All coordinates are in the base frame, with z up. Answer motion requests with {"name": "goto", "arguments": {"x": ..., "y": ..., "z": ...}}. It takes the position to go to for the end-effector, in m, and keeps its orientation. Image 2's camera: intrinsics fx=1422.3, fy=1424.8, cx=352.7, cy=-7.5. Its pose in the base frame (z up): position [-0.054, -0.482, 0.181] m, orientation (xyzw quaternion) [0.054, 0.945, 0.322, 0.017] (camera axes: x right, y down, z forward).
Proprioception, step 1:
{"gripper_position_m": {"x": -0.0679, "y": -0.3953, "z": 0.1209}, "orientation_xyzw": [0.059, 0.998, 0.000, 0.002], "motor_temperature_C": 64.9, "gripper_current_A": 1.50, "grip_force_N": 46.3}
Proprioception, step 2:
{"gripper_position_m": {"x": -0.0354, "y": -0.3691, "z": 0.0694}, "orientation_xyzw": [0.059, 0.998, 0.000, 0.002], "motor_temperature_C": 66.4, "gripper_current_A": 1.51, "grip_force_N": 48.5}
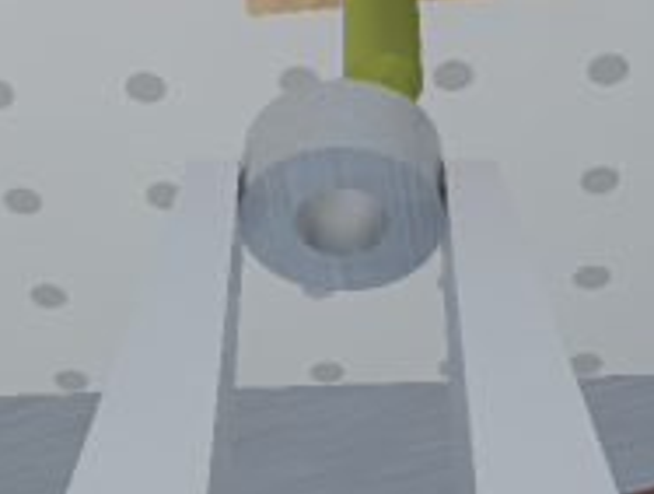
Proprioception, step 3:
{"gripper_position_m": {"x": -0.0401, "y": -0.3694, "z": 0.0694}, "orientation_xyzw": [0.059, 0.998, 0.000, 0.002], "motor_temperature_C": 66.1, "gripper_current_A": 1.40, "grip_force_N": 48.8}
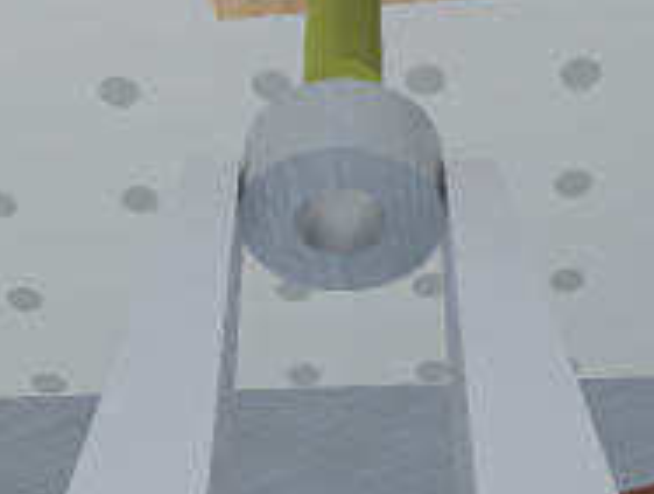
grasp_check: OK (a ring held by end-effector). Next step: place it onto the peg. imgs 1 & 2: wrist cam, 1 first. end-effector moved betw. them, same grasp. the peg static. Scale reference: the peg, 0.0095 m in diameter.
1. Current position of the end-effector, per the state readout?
{"x": -0.0401, "y": -0.3694, "z": 0.0694}
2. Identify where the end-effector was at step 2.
{"x": -0.0354, "y": -0.3691, "z": 0.0694}
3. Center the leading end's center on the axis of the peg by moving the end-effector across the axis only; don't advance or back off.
{"name": "goto", "arguments": {"x": -0.0401, "y": -0.3694, "z": 0.0694}}
